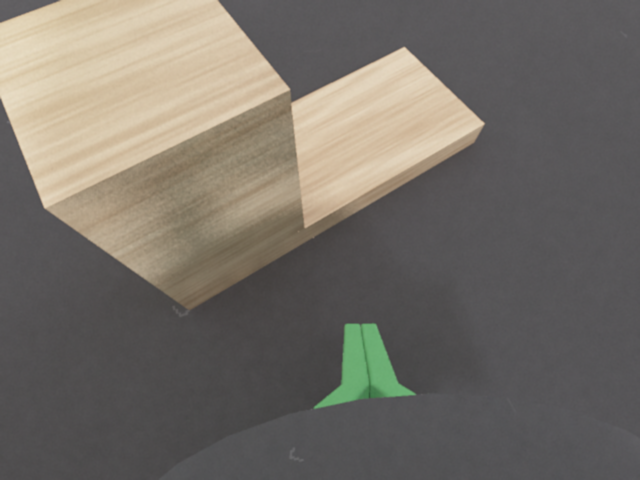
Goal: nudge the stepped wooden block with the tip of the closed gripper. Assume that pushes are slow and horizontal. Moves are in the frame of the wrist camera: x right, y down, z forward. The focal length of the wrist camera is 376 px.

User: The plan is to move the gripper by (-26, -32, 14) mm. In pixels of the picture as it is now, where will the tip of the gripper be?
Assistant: (271, 222)

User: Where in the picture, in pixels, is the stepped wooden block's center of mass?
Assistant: (232, 157)

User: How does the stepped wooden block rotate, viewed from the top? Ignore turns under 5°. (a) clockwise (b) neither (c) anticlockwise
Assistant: b
